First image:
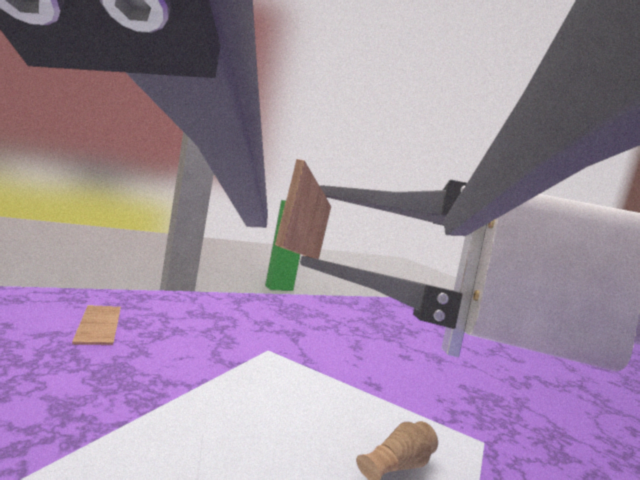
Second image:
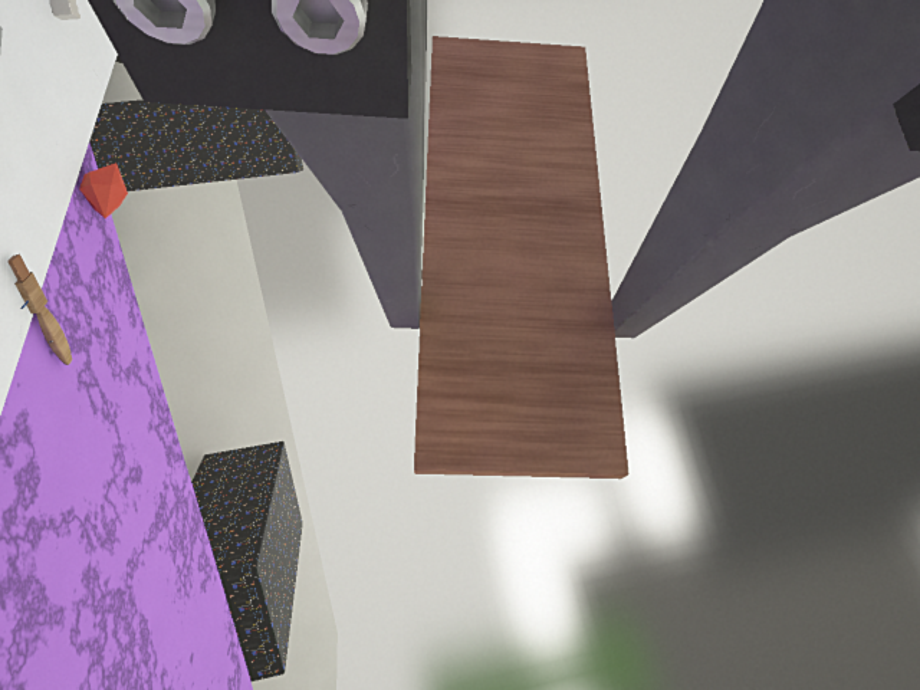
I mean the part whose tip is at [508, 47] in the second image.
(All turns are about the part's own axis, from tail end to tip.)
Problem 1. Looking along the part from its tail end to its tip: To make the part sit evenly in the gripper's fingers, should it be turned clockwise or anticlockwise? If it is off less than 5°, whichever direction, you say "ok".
ok

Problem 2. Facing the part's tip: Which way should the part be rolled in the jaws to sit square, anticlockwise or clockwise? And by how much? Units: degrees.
0°

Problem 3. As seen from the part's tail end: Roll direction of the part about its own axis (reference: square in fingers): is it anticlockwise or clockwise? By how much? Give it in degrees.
0°

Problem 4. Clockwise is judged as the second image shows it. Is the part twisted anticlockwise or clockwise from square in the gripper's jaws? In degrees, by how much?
0°
